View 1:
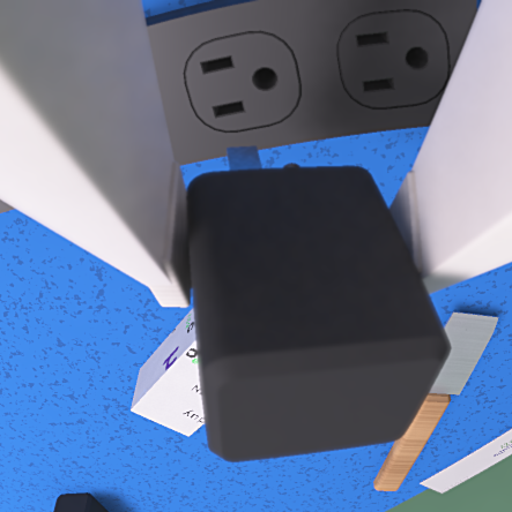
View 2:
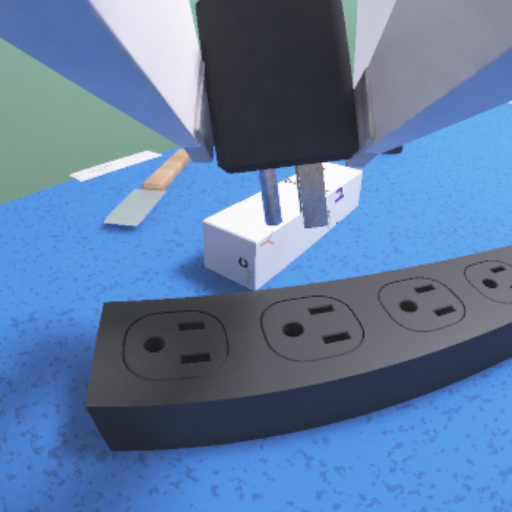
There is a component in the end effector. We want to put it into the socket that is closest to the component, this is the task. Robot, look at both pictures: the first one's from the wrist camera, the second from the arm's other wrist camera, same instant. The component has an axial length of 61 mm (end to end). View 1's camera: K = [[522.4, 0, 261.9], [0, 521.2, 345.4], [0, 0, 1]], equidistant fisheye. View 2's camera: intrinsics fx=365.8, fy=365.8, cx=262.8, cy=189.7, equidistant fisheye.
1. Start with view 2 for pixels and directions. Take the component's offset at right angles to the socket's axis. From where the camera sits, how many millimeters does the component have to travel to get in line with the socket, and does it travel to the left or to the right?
8 mm, to the right
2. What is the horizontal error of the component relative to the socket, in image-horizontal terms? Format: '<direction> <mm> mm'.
left 8 mm
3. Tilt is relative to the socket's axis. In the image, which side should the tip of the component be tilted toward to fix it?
Left
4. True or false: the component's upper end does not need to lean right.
false
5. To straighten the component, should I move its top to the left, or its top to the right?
Top to the right
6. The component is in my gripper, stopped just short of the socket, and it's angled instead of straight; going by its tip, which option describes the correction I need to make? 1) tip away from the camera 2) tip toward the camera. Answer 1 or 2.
1
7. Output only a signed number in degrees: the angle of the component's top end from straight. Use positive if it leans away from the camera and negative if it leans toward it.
7
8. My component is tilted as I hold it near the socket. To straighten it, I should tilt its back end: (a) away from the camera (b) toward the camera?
b
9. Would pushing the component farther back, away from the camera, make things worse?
Yes
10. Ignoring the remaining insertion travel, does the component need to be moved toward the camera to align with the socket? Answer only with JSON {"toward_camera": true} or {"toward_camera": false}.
{"toward_camera": true}
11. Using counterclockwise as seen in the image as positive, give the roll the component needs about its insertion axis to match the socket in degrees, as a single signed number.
13
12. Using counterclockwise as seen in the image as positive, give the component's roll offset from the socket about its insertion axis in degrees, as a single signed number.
-13
